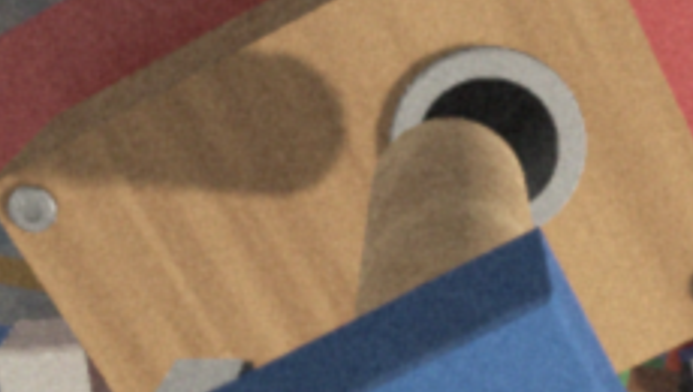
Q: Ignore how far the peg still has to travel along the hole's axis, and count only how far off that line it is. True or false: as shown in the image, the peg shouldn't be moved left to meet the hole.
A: True
